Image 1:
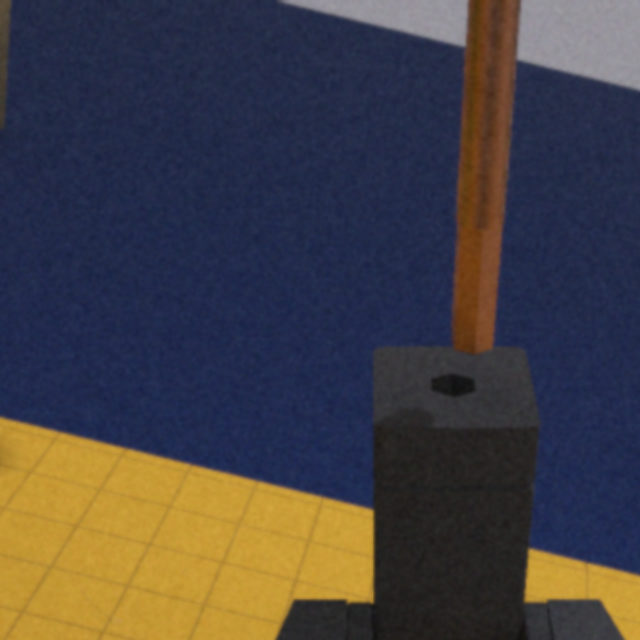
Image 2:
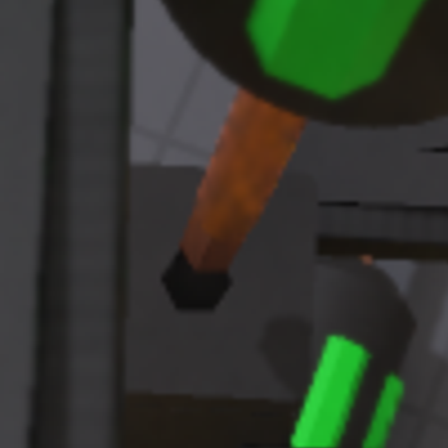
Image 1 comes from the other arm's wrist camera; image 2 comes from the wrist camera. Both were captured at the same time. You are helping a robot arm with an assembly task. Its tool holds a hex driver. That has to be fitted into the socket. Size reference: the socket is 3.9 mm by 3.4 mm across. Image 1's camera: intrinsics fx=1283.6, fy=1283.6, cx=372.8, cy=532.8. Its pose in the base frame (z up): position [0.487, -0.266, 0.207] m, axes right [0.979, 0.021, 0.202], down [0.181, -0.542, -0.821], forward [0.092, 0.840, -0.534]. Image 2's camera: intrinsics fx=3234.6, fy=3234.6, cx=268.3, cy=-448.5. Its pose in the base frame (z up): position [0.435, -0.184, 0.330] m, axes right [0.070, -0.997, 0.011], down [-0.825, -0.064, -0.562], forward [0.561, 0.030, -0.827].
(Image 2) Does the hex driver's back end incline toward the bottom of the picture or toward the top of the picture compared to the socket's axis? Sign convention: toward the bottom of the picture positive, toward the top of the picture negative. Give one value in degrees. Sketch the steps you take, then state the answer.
Tip at (210, 245)
30 mm back along its center line: (268, 115)
If it were straight, that would be at (223, 120)
The difference has a component of 5.0 px toward the top of the picture
At about 22.38 px/mm, that's 5.0 / 22.38 = 0.2 mm
Its back end leans asin(0.2 / 30) = 0° that way
Final answer: 0
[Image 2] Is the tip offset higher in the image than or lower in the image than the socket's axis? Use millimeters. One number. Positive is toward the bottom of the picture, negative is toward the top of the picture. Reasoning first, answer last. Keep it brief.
Tip at (210, 245), socket at (196, 279)
Gap along the axis ≈ 3.6 mm
Pushed straight in, it lands at (208, 257)
Its miss has a component of 22.0 px toward the top of the picture
Scale that way ≈ 18.76 px/mm
Offset = 22.0 / 18.76 = 1.2 mm
Final answer: -1.2
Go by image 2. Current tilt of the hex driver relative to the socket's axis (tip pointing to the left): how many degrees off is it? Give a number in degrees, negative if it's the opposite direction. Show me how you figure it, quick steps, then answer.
Tip at (210, 245)
30 mm back along its center line: (268, 115)
If it were straight, that would be at (223, 120)
The difference has a component of 44.2 px to the right
At about 22.57 px/mm, that's 44.2 / 22.57 = 2.0 mm
Its back end leans asin(2.0 / 30) = 4° that way, so its tip points to the left
Final answer: 4
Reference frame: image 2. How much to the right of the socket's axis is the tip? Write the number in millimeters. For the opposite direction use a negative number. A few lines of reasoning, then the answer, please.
Tip at (210, 245), socket at (196, 279)
Gap along the axis ≈ 3.6 mm
Pushed straight in, it lands at (208, 257)
Its miss has a component of 11.9 px to the right
Scale that way ≈ 18.6 px/mm
Offset = 11.9 / 18.6 = 0.6 mm
Final answer: 0.6
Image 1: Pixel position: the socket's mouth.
(453, 385)
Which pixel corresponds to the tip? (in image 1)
(471, 345)
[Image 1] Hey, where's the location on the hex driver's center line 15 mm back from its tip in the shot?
(484, 150)
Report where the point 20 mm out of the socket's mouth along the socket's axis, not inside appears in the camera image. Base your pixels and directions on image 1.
(463, 122)
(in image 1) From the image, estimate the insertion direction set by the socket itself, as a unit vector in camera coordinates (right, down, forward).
[0.00, 0.82, 0.58]
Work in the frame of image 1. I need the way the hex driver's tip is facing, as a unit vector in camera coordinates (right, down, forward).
[-0.01, 0.78, 0.63]
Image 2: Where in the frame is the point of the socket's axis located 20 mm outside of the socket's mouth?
(203, 206)
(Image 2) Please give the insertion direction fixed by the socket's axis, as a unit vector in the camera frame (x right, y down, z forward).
[-0.04, 0.38, 0.92]
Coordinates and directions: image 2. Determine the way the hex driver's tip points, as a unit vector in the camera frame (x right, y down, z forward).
[-0.10, 0.39, 0.92]
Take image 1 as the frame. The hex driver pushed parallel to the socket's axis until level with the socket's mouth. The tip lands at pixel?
(469, 388)
